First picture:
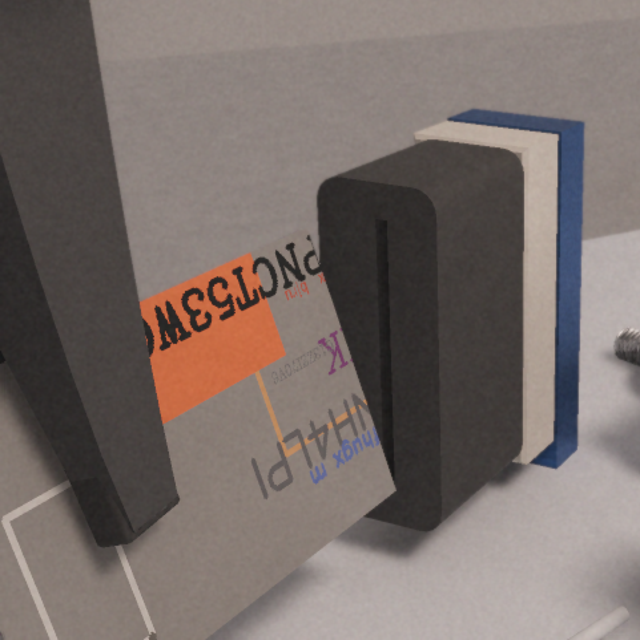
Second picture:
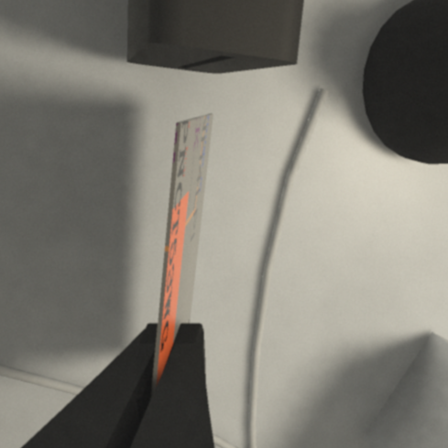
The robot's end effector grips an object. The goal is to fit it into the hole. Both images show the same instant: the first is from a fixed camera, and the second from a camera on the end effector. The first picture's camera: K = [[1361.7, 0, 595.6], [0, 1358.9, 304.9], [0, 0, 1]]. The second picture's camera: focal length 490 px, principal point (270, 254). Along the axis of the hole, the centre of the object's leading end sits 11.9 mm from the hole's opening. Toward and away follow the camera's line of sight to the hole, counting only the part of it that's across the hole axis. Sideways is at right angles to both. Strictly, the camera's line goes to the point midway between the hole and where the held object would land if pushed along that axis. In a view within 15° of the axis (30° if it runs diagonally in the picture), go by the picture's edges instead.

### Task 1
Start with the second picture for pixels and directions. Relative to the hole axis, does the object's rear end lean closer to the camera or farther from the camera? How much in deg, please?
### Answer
farther, 1 degree
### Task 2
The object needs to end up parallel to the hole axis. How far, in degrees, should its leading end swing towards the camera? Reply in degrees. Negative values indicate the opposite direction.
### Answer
-1
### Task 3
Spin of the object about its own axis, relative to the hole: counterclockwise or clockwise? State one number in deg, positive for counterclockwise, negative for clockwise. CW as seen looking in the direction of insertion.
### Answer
18
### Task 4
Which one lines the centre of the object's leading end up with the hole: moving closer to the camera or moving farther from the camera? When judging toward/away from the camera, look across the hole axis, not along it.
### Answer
farther
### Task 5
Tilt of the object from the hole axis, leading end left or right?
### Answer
right
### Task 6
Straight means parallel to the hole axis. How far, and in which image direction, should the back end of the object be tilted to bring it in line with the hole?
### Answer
3° to the right
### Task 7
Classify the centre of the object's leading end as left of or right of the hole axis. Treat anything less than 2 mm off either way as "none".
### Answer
none
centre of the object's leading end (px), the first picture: (351, 361)
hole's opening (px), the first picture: (385, 354)
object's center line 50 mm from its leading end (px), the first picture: (166, 474)
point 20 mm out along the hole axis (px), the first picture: (327, 390)
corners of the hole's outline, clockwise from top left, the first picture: (375, 218), (386, 220), (394, 481), (383, 478)
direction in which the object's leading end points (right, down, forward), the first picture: [0.44, -0.33, 0.84]
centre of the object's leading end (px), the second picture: (199, 116)
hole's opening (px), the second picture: (199, 63)
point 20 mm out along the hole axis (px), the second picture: (194, 150)
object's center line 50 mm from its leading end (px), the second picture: (178, 310)
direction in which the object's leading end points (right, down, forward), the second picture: [0.15, -0.94, -0.30]
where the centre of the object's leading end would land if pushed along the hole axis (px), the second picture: (202, 62)
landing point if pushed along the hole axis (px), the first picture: (385, 341)
